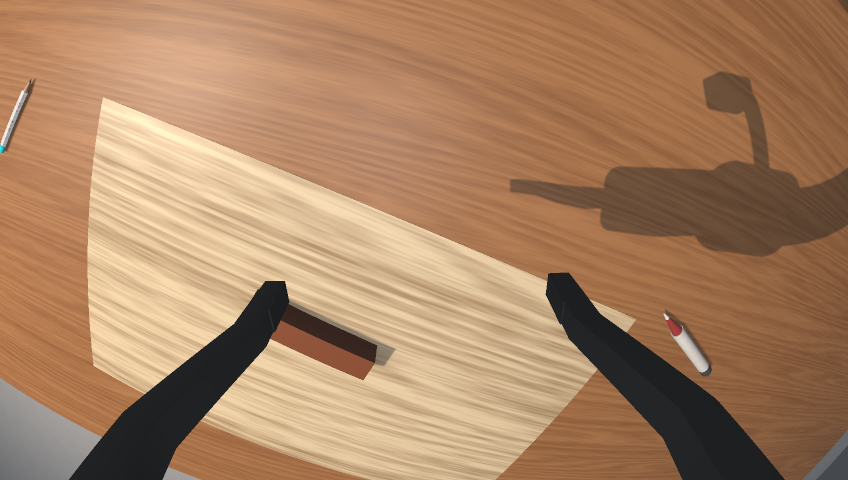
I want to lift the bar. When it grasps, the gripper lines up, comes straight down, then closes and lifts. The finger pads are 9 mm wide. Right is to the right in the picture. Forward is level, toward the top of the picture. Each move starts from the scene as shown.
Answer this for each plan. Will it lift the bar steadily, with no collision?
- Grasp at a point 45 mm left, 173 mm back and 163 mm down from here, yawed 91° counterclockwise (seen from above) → No
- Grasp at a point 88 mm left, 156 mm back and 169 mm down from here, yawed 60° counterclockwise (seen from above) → Yes
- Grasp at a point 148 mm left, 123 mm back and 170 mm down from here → No
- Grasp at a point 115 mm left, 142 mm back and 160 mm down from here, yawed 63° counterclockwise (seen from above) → Yes
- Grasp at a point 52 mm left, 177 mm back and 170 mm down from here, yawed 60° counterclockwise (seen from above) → Yes
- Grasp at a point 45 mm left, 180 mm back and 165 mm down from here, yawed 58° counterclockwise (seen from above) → Yes
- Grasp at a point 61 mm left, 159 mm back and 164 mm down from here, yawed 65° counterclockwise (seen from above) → Yes
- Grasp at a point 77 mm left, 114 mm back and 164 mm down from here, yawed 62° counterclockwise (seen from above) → No
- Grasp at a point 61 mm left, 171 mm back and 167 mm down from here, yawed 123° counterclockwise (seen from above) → No
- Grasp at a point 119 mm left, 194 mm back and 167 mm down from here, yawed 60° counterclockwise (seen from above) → No
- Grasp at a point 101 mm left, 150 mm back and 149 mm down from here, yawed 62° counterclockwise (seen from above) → No
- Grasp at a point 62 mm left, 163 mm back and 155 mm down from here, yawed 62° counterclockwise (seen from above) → Yes
